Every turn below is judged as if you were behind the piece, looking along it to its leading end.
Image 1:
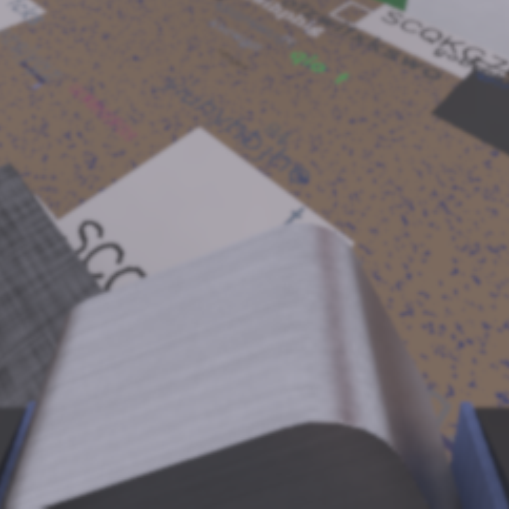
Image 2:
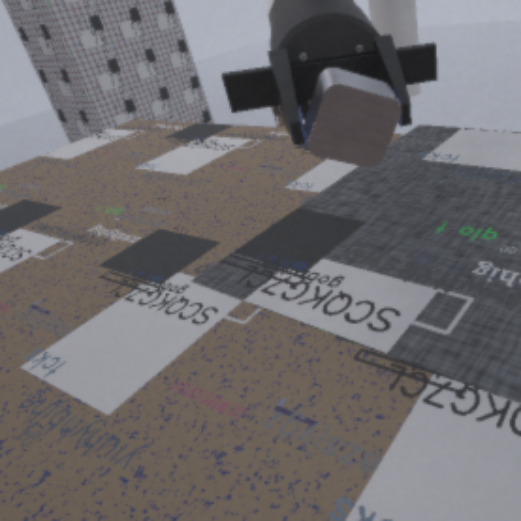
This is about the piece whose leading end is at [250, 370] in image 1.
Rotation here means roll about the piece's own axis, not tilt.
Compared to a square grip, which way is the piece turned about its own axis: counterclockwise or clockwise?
Counterclockwise
